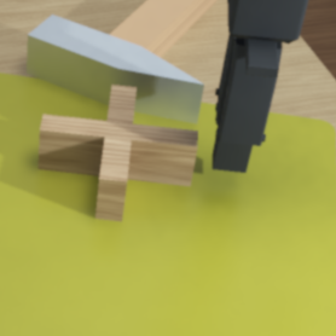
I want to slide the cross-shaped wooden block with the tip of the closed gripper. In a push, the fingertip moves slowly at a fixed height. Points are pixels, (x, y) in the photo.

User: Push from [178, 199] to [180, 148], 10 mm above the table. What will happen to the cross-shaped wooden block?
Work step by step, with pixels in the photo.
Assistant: In the photo, it goes mostly up.
The center of mass is at [116, 150]. Projected to the push's height, it's at [115, 157].
The push's line passes right of the center of mass.
Pushing up, right of the center of mass, turns it counterclockwise.
Answer: It slides, and turns counterclockwise by about 35° (seen from above).
